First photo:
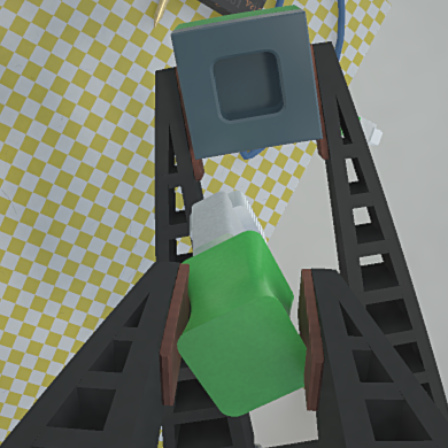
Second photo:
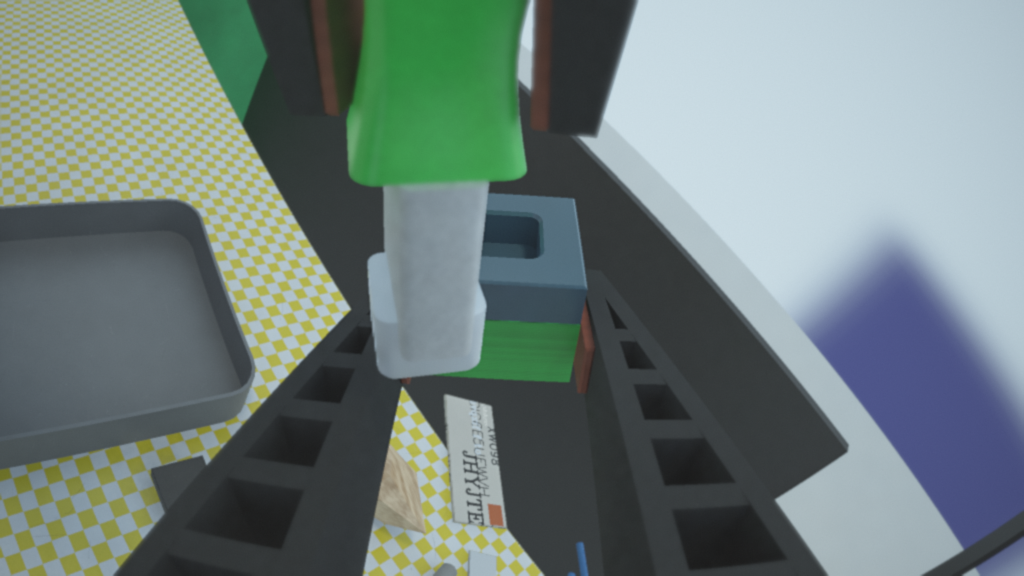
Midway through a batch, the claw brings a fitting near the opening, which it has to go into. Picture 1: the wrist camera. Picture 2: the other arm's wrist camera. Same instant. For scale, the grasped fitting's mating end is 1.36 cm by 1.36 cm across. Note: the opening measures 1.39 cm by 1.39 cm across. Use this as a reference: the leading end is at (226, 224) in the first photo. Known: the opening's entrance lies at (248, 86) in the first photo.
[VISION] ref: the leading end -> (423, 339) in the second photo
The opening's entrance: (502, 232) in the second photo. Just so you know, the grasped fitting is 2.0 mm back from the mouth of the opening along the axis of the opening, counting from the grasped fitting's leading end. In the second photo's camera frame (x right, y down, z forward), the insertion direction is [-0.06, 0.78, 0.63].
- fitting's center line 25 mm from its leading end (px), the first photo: (235, 274)
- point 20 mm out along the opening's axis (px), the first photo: (251, 107)
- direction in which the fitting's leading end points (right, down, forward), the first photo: [-0.14, -0.46, 0.88]
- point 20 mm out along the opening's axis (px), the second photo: (508, 131)
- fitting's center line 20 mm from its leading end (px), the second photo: (426, 217)
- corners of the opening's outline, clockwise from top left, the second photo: (467, 210), (539, 214), (541, 257), (460, 253)
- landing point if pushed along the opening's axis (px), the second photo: (424, 349)
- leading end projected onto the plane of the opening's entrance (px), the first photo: (226, 220)
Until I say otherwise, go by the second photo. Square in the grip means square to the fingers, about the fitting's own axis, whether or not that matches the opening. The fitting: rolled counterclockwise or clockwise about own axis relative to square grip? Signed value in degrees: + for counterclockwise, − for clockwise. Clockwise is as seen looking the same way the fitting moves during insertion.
29
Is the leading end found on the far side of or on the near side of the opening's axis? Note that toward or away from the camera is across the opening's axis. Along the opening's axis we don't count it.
near side
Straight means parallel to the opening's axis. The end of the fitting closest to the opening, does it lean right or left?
It leans left.
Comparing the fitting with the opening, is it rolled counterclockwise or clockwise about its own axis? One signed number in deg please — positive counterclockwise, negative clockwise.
17
